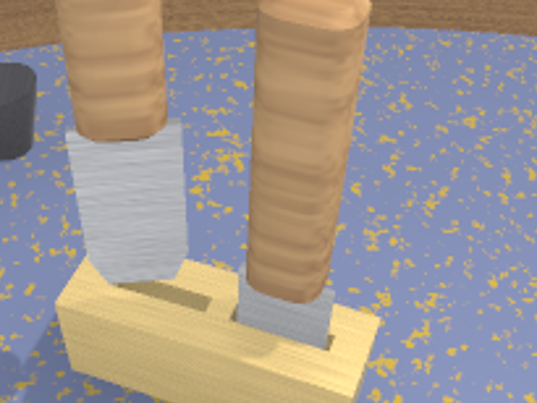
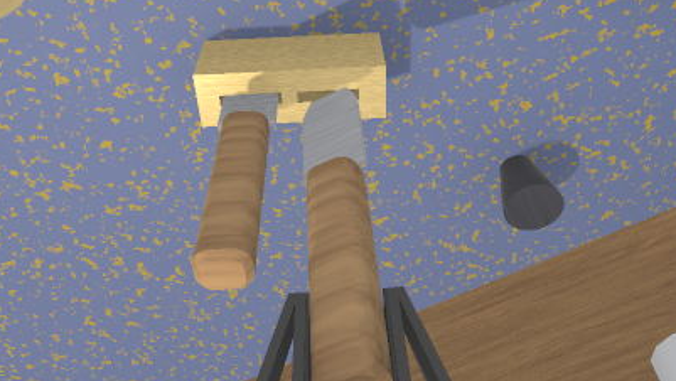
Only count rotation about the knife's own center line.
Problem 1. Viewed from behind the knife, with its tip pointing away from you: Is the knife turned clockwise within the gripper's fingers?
no

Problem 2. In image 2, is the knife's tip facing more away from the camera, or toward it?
away

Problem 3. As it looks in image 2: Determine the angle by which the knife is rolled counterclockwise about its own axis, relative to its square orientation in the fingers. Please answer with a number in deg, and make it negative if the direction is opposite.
26
